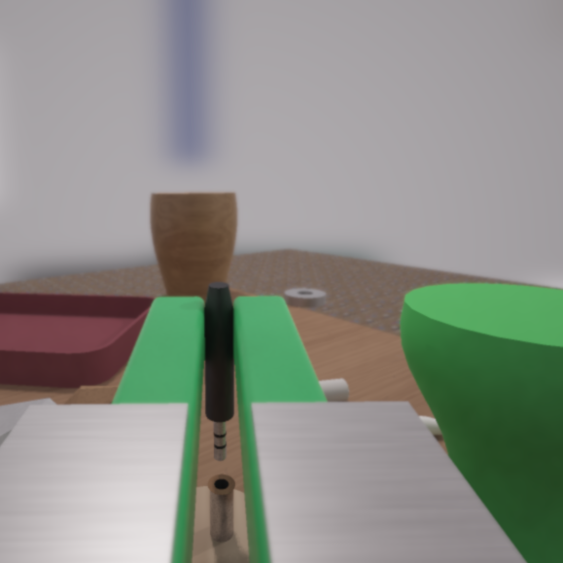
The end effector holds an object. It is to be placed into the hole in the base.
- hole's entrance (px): [221, 484]
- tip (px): [220, 458]
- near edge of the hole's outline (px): [221, 489]
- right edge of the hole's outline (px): [229, 484]
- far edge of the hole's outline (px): [221, 478]
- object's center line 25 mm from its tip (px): [219, 377]
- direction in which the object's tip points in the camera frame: [0.01, 0.98, 0.22]
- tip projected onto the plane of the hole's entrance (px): [220, 461]
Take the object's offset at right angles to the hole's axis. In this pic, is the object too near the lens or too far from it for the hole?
Too far
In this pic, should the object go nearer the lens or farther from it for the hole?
Nearer
